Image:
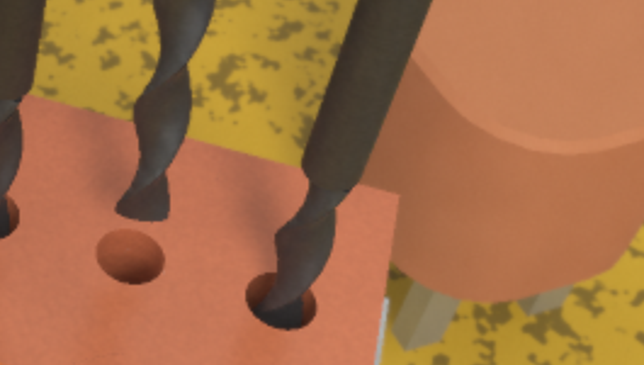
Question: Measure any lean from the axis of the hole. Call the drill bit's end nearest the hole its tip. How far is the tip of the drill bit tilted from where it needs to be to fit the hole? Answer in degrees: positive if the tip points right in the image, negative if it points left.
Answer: +2°
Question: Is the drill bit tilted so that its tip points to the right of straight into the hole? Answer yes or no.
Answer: yes
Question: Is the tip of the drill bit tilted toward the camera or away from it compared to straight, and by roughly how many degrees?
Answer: Toward the camera, 6°
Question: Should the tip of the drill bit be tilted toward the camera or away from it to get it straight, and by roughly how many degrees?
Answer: Away from the camera, 6°
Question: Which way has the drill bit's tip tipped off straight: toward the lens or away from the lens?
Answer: Toward the lens, by 6°.
